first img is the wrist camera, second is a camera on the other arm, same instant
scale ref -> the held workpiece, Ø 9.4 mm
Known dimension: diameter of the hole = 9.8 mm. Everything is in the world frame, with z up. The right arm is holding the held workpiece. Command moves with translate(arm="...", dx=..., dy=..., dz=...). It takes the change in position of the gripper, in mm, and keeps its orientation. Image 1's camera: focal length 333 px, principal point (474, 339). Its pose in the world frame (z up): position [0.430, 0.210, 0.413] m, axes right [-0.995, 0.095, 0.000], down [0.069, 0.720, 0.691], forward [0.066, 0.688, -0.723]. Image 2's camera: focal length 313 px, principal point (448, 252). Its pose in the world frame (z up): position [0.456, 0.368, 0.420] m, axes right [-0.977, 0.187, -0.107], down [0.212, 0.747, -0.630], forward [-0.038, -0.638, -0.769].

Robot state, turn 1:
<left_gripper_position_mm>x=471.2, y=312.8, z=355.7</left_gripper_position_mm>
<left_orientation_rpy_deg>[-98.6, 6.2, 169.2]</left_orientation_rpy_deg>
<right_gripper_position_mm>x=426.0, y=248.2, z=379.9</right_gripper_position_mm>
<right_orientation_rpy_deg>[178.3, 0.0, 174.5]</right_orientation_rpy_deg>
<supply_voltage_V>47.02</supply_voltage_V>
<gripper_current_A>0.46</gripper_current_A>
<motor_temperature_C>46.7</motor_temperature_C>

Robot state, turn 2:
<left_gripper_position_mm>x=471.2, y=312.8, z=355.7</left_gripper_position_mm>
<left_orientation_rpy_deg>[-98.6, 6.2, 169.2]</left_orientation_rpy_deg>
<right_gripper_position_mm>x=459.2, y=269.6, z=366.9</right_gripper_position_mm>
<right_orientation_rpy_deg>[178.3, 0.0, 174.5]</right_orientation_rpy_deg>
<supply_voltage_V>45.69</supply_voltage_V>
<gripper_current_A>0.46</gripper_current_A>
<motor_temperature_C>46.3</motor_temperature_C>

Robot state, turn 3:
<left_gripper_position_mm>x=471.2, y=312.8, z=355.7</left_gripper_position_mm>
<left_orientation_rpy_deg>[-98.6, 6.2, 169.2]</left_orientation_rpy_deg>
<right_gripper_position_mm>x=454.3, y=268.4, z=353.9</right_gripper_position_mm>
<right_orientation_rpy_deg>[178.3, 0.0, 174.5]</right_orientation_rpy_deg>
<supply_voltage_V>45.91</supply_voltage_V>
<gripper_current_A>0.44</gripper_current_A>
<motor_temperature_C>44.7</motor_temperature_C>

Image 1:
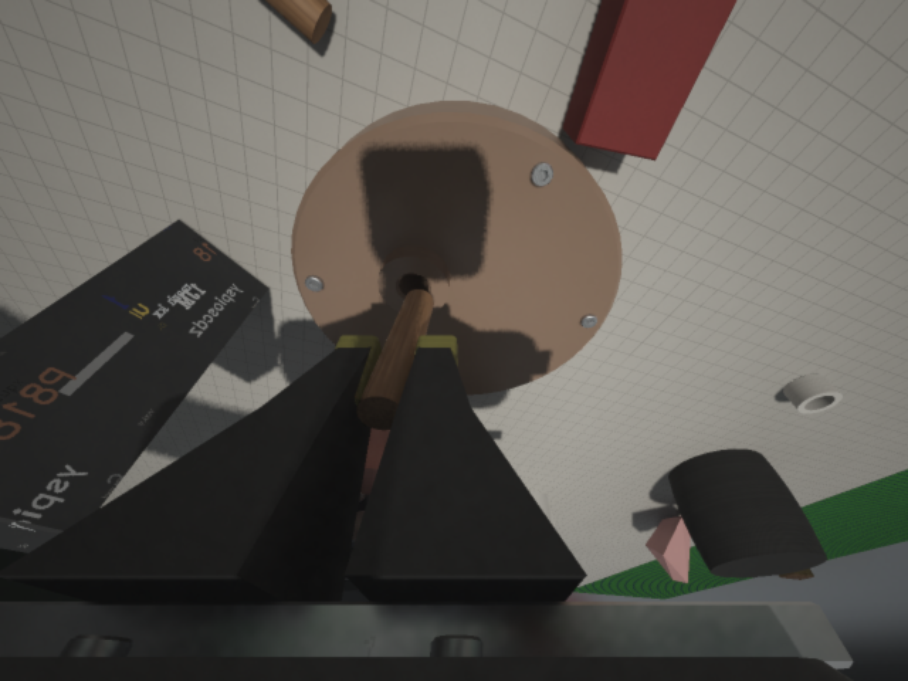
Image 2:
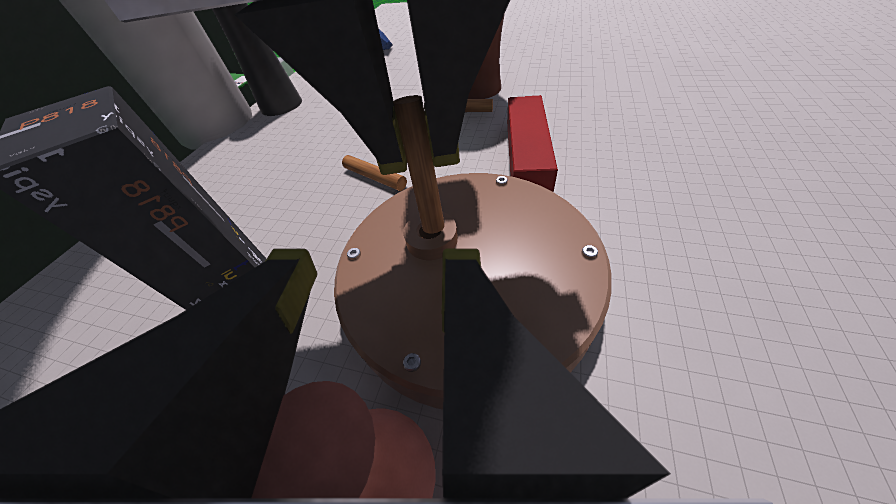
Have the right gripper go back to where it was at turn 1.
translate(arm="right", dx=-28.3, dy=-20.2, dz=26.0)
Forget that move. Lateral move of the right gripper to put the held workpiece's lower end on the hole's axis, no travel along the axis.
translate(arm="right", dx=1.9, dy=-3.0, dz=0.0)
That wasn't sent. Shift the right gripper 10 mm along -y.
translate(arm="right", dx=0.0, dy=-10.0, dz=0.0)
